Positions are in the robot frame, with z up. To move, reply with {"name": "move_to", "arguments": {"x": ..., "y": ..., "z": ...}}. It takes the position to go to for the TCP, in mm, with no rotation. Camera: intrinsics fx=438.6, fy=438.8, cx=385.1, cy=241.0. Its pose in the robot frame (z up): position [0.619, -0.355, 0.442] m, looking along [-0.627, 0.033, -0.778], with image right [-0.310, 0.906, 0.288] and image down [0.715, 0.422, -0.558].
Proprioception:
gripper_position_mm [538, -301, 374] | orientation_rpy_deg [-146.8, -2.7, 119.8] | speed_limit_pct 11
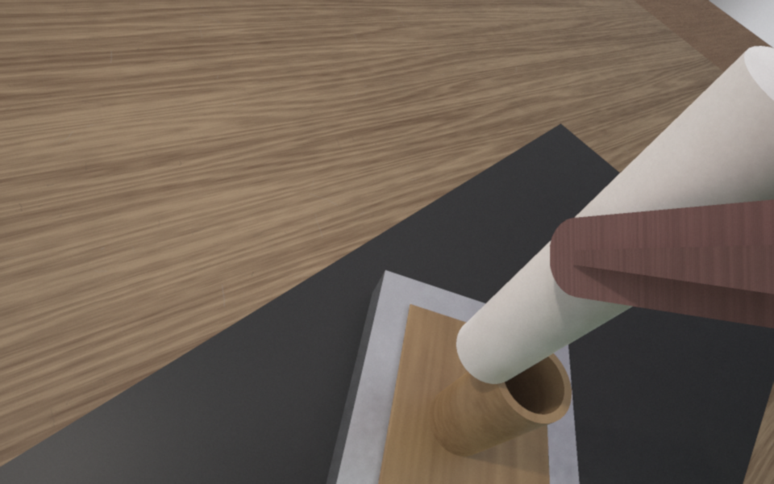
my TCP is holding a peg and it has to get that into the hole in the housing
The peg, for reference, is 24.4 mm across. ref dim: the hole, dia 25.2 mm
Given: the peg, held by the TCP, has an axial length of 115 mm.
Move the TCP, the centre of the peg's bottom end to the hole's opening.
{"name": "move_to", "arguments": {"x": 540, "y": -281, "z": 373}}
